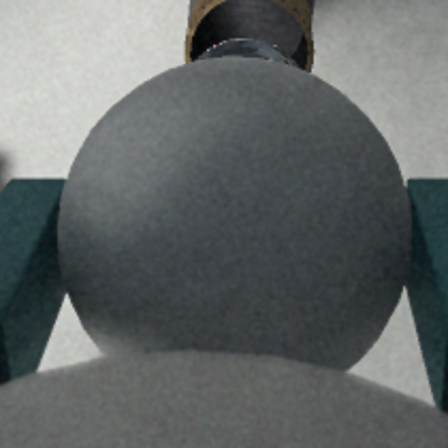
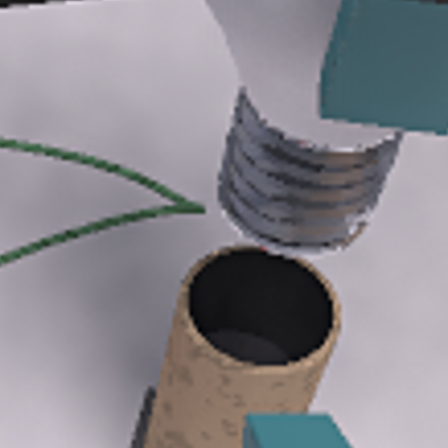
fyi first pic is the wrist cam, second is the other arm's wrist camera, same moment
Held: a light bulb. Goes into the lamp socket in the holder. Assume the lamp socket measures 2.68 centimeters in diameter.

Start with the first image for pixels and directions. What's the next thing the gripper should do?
It's lined up and straight, so slide it straight in.
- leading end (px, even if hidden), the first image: (245, 97)
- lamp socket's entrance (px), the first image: (249, 54)
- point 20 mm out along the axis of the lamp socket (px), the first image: (246, 83)
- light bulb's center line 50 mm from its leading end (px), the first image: (237, 211)
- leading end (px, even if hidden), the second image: (293, 201)
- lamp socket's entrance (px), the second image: (260, 306)
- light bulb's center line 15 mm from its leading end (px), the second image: (313, 136)
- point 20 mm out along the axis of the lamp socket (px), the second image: (283, 234)
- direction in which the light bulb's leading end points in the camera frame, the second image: [-0.03, 0.54, 0.84]
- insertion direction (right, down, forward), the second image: [-0.03, 0.53, 0.85]
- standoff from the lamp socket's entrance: 28.4 mm
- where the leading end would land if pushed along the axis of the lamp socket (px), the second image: (260, 306)
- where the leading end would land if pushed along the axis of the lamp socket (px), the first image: (248, 54)
